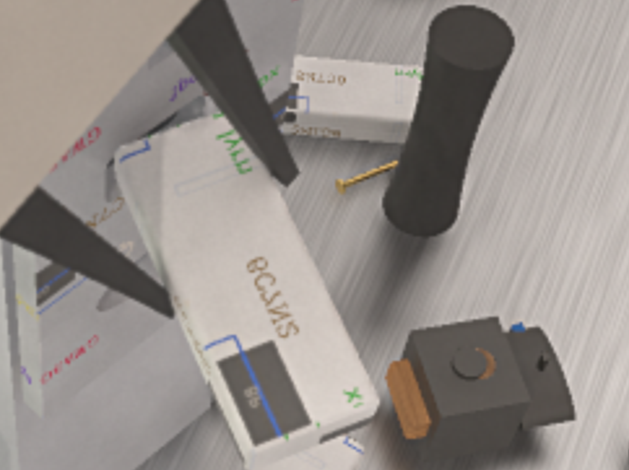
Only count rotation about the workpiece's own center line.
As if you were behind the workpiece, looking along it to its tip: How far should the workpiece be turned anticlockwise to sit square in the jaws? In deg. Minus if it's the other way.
+19.5
